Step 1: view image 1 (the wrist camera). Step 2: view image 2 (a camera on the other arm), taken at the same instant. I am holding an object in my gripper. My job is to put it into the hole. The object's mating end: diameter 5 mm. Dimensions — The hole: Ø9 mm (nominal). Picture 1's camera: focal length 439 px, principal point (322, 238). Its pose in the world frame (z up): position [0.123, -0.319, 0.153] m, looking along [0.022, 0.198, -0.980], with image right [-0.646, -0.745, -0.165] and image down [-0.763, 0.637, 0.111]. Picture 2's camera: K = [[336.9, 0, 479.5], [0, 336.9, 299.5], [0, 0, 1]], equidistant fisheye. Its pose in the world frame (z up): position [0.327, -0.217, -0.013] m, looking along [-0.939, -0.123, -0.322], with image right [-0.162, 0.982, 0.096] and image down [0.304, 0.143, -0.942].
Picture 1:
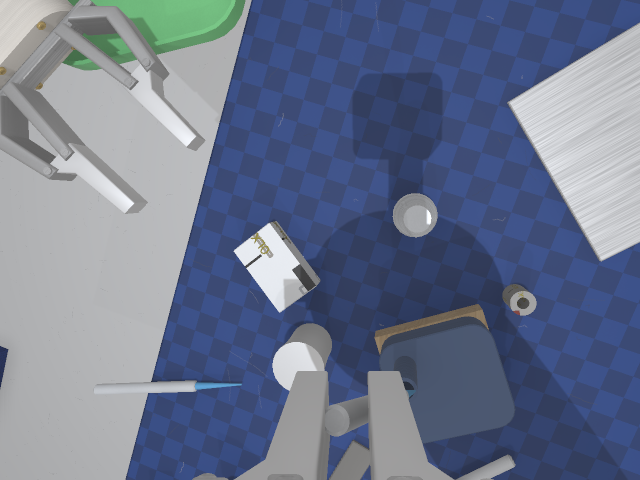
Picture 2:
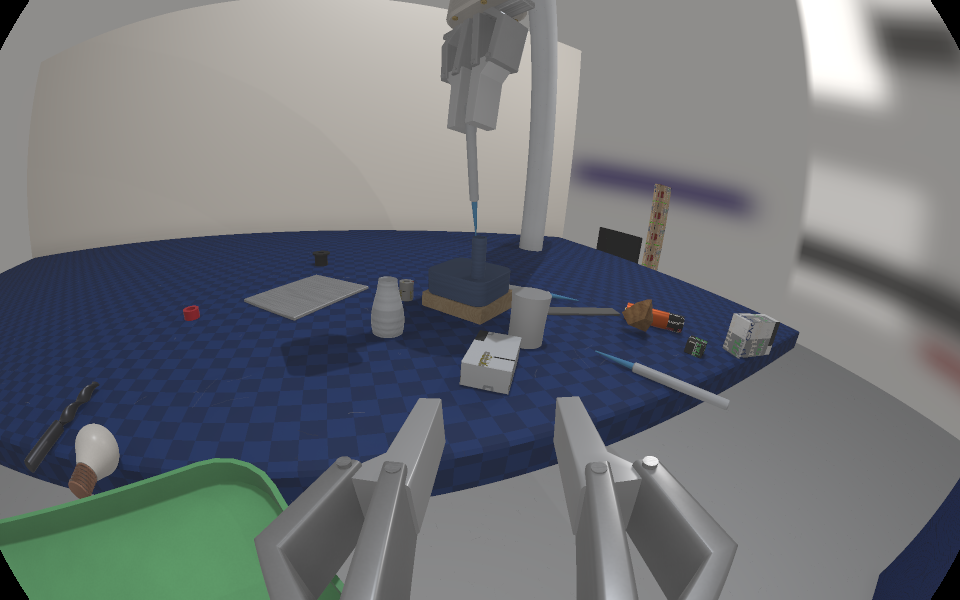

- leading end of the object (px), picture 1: (414, 391)
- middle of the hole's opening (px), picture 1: (404, 390)
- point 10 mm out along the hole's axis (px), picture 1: (404, 398)
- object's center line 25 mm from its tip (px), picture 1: (404, 394)
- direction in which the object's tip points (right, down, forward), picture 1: [0.37, 0.25, 0.90]
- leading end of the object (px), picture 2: (476, 235)
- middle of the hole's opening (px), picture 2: (479, 237)
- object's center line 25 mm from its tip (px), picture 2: (474, 209)
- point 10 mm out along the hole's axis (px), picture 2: (480, 225)
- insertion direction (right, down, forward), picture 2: [-0.05, 0.92, 0.39]
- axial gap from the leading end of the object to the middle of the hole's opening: 0 mm
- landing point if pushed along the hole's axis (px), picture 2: (476, 236)
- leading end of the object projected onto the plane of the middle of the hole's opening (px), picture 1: (414, 390)
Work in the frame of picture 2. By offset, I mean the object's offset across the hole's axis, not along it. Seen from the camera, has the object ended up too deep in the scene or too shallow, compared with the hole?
Too deep
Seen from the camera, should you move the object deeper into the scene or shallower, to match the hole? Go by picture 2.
Shallower
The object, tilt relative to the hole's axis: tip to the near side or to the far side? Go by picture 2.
far side
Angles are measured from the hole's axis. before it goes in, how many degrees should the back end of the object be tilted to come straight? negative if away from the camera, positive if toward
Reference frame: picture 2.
-19°
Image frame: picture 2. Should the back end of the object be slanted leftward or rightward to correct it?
It should be slanted rightward.
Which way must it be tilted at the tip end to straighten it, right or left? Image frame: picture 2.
left
